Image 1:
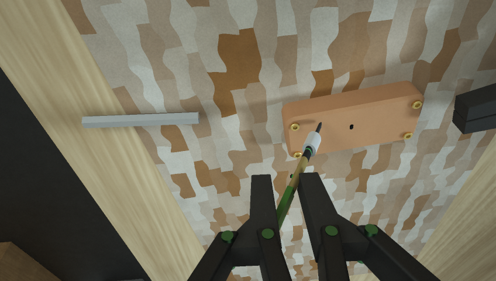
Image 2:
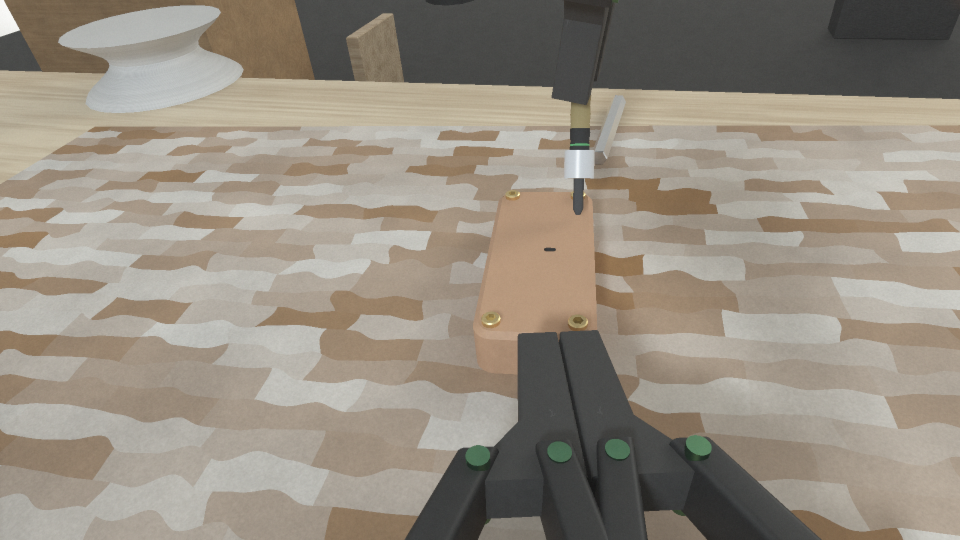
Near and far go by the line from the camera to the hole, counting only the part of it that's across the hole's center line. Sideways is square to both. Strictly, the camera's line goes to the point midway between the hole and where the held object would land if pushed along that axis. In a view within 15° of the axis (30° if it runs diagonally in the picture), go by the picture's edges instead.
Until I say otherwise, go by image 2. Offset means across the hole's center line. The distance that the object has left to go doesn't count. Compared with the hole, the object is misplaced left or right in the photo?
Right
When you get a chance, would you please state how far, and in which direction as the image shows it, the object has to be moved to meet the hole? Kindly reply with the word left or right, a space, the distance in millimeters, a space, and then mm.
left 9.3 mm
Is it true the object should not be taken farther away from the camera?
Yes
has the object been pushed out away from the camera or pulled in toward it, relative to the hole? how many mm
pushed out away from the camera, 18.7 mm
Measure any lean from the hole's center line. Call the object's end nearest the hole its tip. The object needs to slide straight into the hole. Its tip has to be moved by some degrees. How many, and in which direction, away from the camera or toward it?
30 degrees, away from the camera.
